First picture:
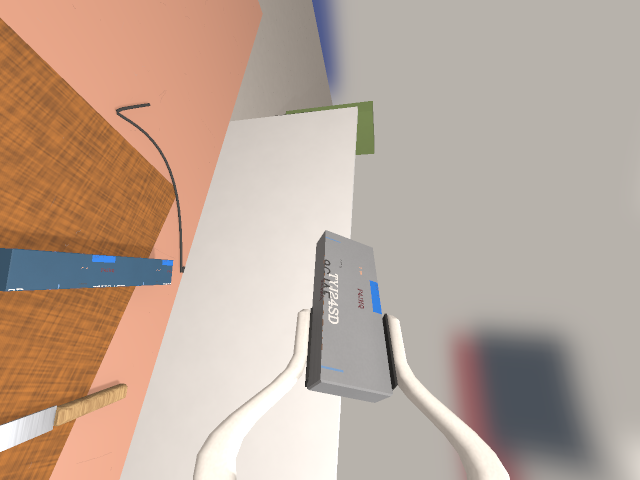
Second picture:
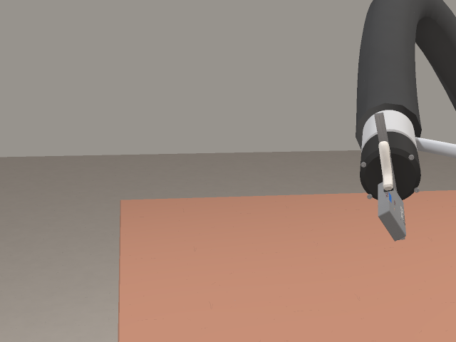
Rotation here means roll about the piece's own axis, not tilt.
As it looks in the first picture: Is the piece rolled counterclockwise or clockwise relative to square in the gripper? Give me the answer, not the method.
clockwise

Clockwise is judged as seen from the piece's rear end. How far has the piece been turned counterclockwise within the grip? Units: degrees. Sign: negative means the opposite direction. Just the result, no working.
-21

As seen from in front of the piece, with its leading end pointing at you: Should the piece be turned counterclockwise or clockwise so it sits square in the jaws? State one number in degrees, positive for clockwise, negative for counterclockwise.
+21
